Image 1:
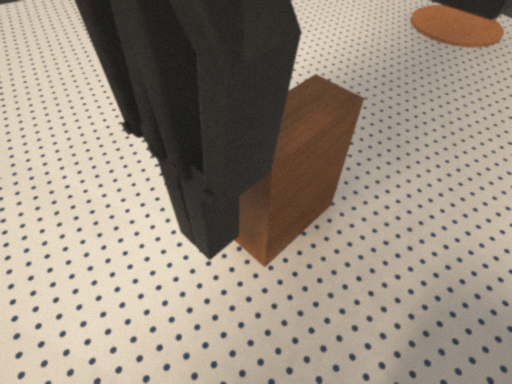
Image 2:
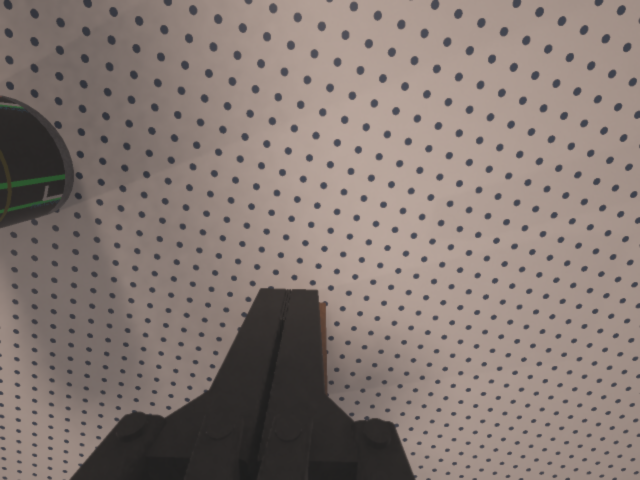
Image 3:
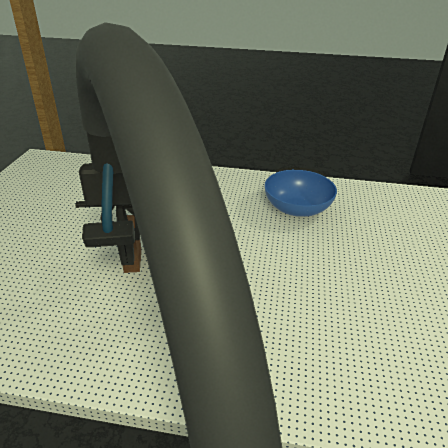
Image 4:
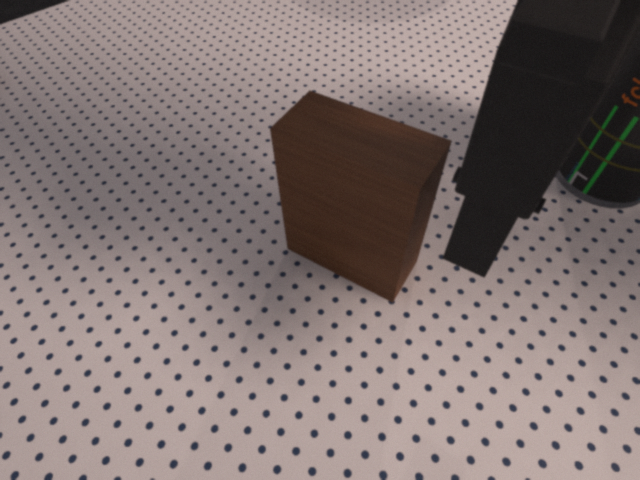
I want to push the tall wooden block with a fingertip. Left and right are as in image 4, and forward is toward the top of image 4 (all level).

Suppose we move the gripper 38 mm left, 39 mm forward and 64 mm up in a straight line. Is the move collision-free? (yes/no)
no
